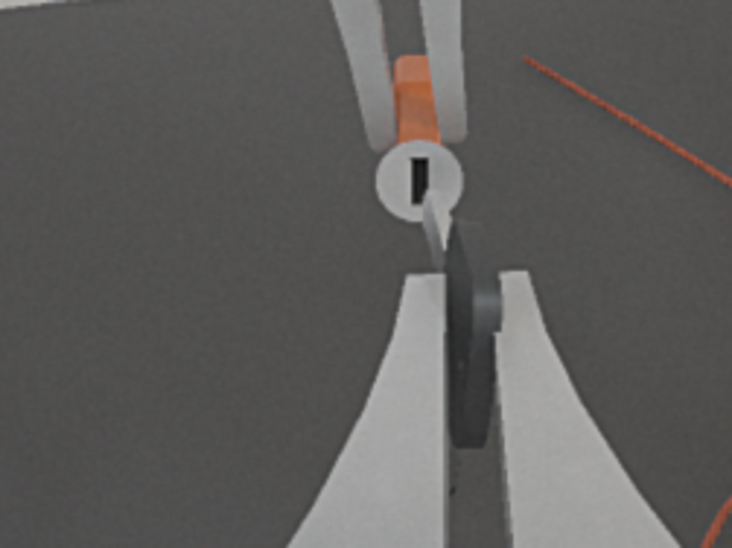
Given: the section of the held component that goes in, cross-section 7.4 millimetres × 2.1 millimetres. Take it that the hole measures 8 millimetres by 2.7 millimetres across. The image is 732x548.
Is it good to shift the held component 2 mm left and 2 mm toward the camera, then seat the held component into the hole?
Not yet. Tilt the held component's back end 5° left, pivoting on its leading end. Twist it 6° counterclockwise, as seen from its back end. Then make that move, and push it straight in.
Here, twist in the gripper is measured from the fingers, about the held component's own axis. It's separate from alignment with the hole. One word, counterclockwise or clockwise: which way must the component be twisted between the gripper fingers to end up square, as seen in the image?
counterclockwise
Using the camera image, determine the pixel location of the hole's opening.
[419, 181]
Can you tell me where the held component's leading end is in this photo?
[430, 206]
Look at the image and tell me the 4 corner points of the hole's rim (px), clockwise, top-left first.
[410, 157], [428, 157], [428, 205], [410, 205]
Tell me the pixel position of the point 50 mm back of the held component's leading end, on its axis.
[480, 381]
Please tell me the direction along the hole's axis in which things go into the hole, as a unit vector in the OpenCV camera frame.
[-0.10, -0.34, 0.94]
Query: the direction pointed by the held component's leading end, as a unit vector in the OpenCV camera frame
[-0.19, -0.34, 0.92]
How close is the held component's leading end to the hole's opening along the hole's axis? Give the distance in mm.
6 mm
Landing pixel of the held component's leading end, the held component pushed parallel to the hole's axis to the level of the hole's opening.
[429, 191]
